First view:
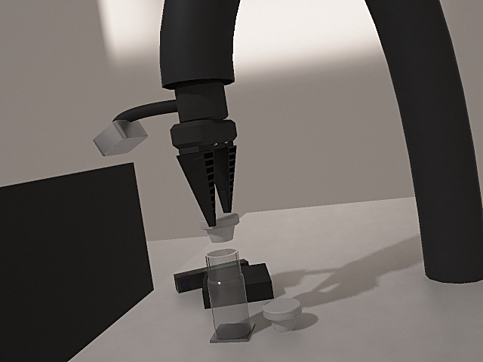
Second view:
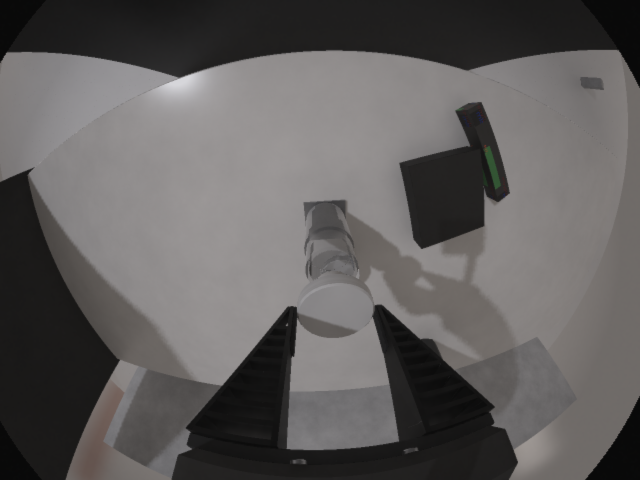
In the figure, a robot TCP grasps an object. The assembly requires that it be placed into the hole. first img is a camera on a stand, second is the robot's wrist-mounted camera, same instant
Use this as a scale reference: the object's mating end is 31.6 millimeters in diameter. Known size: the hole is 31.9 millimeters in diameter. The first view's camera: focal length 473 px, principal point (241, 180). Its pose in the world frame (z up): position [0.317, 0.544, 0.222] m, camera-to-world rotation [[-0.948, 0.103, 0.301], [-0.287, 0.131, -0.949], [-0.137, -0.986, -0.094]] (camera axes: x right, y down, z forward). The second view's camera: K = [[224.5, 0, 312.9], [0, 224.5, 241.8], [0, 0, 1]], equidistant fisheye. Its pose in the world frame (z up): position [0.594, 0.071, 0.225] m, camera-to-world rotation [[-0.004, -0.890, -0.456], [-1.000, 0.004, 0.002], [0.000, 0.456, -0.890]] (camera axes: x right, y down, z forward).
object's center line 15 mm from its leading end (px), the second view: (334, 301)
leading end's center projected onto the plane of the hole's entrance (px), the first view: (224, 252)
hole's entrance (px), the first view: (221, 252)
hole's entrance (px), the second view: (331, 270)
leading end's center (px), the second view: (333, 285)
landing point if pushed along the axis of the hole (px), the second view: (331, 273)
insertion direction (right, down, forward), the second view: [0.00, -0.46, 0.89]
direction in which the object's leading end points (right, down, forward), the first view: [0.14, 0.99, 0.09]
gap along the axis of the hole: 14.3 mm
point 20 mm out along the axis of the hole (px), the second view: (334, 288)
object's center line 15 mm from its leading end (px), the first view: (220, 227)
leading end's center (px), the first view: (222, 240)
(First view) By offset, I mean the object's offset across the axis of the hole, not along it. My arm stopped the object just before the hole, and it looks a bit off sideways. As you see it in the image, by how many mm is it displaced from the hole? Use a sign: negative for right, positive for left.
-2.6 mm
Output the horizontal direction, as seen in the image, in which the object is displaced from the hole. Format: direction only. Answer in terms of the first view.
right
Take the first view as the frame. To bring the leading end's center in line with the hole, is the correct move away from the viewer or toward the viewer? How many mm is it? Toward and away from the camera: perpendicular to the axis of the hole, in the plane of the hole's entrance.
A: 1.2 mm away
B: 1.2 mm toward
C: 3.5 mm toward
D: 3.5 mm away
A
